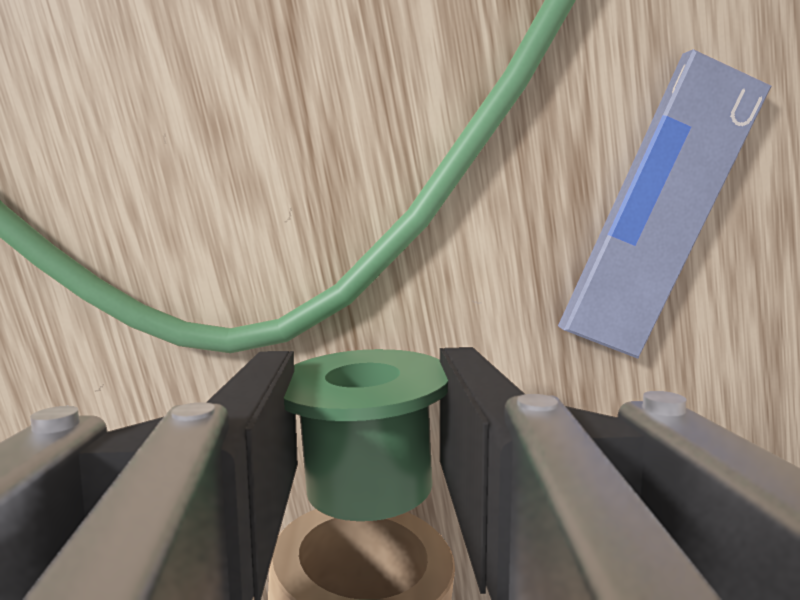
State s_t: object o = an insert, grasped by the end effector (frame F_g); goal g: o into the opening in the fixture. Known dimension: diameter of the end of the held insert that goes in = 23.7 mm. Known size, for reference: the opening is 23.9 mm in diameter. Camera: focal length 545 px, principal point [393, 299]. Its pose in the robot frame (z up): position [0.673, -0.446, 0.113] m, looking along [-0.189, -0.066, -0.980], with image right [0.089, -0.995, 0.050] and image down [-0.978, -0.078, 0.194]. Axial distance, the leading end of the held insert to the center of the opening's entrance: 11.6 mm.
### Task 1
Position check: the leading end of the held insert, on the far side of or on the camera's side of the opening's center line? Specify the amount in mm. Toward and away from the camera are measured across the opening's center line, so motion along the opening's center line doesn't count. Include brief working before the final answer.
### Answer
Leading end at [369, 484], opening at [363, 552]
Gap along the axis ≈ 11.6 mm
Pushed straight in, it lands at [364, 539]
Its miss has a component of 13.0 px away from the camera
Scale that way ≈ 3.37 px/mm
Offset = 13.0 / 3.37 = 3.9 mm
So: 3.9 mm to the far side

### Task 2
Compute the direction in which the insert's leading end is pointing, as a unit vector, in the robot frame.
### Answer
[-0.99, -0.14, 0.01]

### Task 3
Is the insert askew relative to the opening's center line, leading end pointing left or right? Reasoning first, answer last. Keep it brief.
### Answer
Leading end at [369, 484]
20 mm back along its center line: [363, 383]
If it were straight, that would be at [378, 383]
The difference has a component of 15.3 px left
At about 5.5 px/mm, that's 15.3 / 5.5 = 2.8 mm
Its rear end leans asin(2.8 / 20) = 8° that way, so its leading end points right
So: Right

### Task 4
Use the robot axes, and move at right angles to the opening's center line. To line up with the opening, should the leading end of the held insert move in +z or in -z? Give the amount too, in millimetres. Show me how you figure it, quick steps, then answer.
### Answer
Move right ≈ 0.0 mm, along [0.00, -1.00, 0.05]
Move away from the camera ≈ -3.9 mm, along [0.00, -0.05, -1.00]
z: 0.0 × 0.05 + -3.9 × -1.0 = 3.9 mm
So: 3.9 mm +z

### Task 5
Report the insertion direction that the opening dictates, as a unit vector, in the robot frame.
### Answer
[-1.00, 0.00, 0.00]

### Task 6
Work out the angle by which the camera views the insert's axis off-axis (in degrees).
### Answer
60

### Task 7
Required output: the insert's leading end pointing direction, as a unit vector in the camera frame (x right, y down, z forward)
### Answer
[0.05, 0.98, 0.19]

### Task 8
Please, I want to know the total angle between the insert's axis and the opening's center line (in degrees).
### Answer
8
